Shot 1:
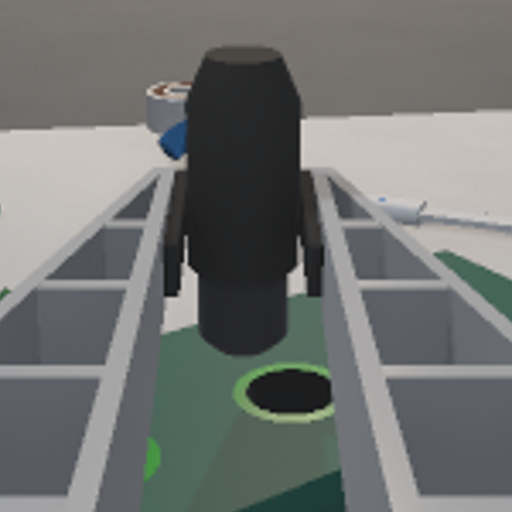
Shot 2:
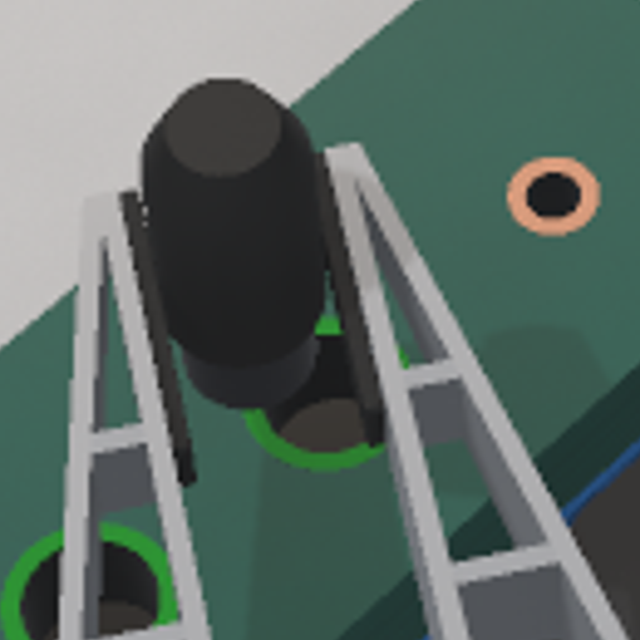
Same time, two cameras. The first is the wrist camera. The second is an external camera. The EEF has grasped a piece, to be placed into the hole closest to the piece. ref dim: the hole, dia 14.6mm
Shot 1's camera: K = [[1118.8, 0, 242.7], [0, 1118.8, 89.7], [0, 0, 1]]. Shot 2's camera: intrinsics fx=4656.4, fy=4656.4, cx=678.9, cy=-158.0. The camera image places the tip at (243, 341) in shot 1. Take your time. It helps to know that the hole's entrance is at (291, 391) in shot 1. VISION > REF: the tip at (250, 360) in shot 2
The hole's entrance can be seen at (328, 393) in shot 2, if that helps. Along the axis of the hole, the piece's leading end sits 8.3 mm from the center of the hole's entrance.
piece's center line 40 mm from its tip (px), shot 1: (243, 97)
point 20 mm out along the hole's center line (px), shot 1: (290, 274)
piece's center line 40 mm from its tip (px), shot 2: (227, 162)
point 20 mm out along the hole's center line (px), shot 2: (314, 296)
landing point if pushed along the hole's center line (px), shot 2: (257, 400)
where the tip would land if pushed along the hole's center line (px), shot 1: (244, 389)
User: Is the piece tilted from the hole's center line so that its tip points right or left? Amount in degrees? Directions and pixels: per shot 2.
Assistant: left, 1°
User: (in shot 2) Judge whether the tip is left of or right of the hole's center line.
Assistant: left
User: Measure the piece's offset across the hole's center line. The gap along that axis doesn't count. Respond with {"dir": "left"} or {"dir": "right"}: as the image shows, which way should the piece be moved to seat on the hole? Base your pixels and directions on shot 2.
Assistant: {"dir": "right"}
